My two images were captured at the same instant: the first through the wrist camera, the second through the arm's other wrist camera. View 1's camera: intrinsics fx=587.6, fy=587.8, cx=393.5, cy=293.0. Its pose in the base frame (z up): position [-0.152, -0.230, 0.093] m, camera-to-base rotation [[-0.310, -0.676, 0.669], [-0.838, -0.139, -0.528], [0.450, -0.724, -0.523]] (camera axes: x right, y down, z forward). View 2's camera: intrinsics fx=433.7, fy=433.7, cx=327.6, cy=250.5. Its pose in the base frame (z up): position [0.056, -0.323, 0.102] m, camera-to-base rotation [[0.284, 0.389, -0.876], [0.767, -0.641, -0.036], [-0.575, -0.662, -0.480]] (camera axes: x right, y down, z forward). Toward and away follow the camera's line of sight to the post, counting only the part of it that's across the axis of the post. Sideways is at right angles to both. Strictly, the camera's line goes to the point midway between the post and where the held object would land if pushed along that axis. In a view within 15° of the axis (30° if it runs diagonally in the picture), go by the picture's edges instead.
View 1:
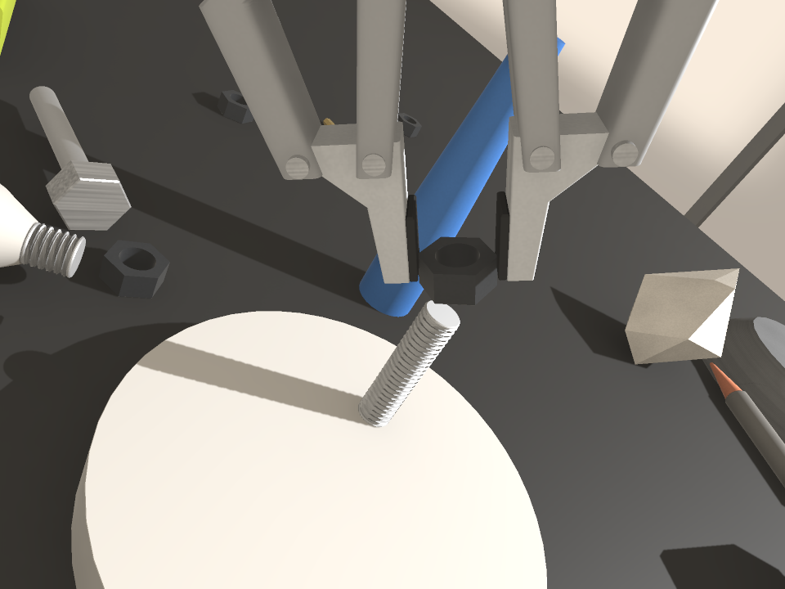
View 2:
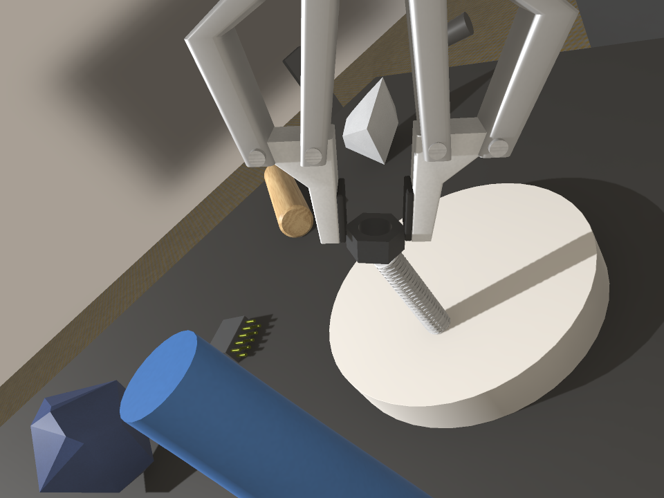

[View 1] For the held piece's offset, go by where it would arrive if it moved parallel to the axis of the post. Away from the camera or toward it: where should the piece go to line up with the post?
Toward it

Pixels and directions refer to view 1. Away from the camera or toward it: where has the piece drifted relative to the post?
Away from it

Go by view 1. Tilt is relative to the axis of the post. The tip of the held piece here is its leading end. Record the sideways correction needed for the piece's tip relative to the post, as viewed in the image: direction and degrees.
Left, 28°

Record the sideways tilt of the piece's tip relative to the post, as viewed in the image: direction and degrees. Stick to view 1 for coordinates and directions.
Right, 28°

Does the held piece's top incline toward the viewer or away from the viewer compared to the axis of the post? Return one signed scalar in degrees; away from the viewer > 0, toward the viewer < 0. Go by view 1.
-14

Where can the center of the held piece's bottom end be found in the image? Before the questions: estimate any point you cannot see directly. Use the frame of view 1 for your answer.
[457, 285]

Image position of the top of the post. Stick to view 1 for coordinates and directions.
[443, 313]

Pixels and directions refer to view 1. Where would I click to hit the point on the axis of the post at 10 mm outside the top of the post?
[464, 282]

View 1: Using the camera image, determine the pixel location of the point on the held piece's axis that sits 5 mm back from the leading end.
[457, 267]

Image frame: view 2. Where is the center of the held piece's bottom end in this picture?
[375, 248]

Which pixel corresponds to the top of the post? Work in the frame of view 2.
[385, 256]

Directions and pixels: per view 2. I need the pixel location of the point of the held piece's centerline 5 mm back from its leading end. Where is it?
[375, 236]

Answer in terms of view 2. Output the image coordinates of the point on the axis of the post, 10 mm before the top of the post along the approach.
[370, 235]

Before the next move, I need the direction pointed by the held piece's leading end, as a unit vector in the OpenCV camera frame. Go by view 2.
[0.07, 0.81, 0.58]

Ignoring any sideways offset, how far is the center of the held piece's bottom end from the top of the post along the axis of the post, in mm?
6.8 mm

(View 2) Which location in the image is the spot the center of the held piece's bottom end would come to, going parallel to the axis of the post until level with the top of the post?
[386, 262]

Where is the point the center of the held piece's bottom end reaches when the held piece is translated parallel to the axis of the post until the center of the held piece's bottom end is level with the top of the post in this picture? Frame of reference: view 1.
[443, 305]
